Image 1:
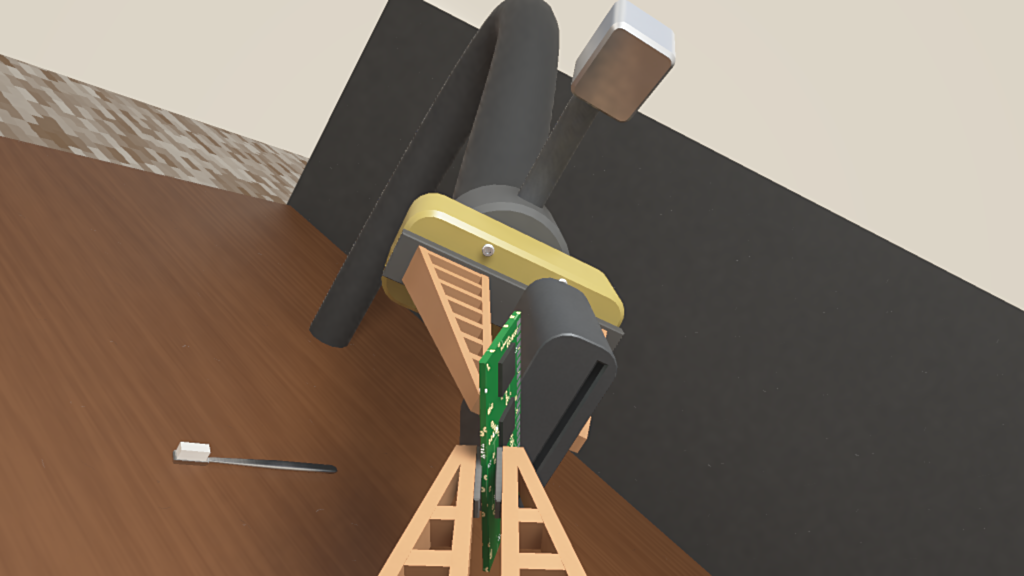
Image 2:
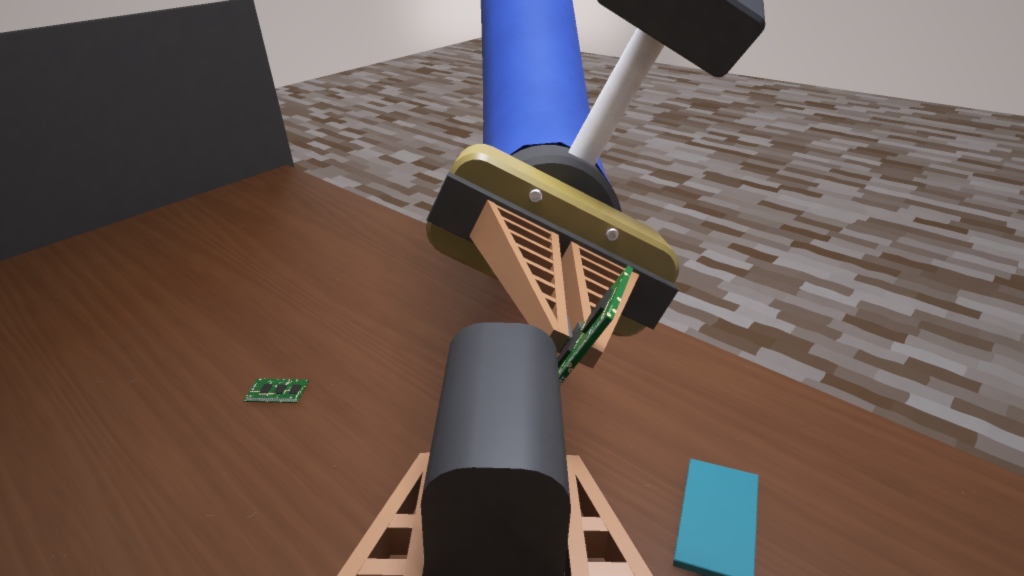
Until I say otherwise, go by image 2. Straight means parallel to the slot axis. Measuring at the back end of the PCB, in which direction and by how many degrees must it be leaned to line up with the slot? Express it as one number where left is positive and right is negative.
+18°

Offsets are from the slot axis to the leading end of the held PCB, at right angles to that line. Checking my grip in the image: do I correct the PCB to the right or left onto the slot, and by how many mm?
Left, 15.9 mm

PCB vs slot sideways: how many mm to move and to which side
15.9 mm, left

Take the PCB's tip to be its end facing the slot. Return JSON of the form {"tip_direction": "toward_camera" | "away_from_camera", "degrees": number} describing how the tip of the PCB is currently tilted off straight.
{"tip_direction": "toward_camera", "degrees": 5}

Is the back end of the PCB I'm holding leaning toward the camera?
No.

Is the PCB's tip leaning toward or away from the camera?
It's leaning toward the camera.

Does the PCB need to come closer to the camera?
No.

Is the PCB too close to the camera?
Yes.
